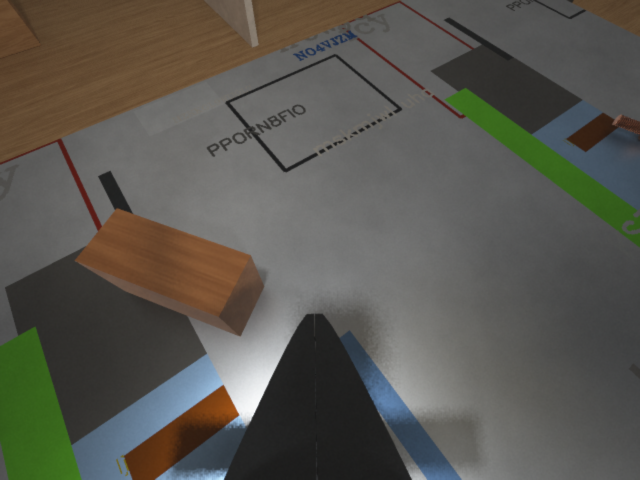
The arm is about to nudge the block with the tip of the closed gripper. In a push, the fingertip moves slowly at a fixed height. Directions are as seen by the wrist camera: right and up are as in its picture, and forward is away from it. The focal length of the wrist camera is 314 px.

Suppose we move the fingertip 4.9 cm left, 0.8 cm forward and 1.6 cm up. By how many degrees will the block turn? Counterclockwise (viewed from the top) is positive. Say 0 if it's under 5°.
0

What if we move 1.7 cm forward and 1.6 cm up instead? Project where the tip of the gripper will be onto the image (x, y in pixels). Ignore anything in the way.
(315, 286)

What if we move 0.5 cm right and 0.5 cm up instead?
(325, 314)

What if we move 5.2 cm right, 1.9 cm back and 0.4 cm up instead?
(443, 327)
